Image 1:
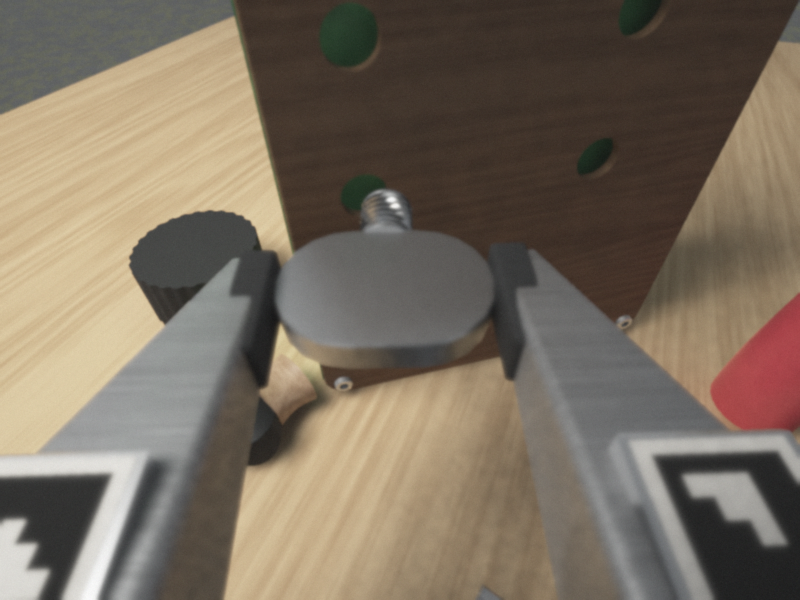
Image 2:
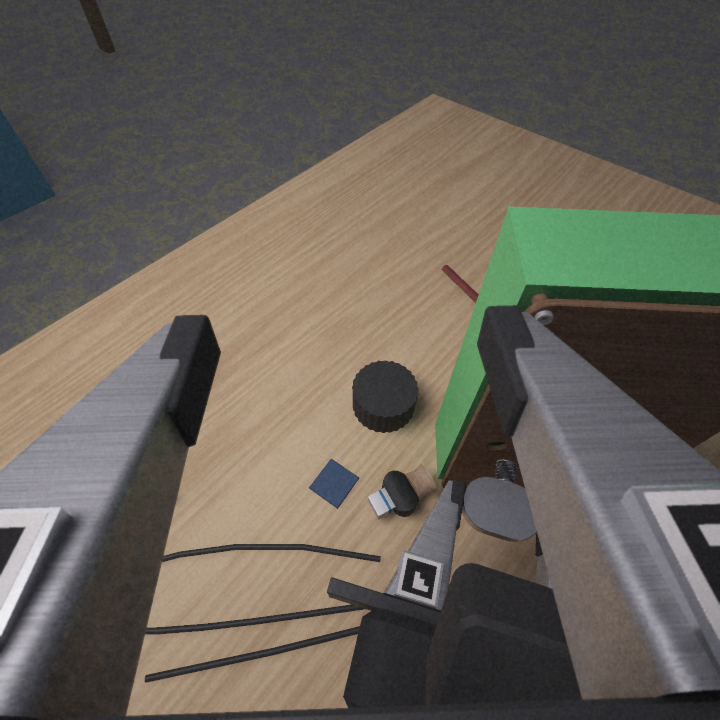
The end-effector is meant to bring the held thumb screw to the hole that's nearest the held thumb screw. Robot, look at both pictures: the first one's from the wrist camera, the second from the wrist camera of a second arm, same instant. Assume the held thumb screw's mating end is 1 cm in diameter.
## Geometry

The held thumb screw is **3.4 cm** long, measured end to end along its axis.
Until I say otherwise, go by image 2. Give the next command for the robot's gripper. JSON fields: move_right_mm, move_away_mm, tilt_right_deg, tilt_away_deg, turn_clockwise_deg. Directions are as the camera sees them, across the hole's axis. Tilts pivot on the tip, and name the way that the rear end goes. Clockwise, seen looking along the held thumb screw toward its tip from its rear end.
{"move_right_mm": -3.4, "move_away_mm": 1.9, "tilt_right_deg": 15, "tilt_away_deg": 0, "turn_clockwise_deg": 0}
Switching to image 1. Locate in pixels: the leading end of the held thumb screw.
x=386, y=208
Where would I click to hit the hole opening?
x=364, y=196
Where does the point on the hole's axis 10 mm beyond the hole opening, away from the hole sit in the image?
x=374, y=223
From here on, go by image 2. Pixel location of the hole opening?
x=496, y=446
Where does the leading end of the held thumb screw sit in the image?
x=506, y=463
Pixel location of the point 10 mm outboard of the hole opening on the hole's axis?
x=499, y=465
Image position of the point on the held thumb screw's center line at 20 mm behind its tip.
x=501, y=504
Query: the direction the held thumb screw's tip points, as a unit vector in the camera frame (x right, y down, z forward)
[0.29, -0.83, 0.48]
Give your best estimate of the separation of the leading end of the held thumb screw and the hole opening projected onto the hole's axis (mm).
9.9
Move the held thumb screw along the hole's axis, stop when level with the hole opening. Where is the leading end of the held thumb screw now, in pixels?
x=503, y=444
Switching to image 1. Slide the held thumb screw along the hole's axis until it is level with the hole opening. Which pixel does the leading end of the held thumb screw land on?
x=375, y=182
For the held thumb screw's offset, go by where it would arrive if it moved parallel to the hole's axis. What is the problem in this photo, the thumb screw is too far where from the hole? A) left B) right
B
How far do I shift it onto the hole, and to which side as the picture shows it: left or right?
3.3 mm to the left
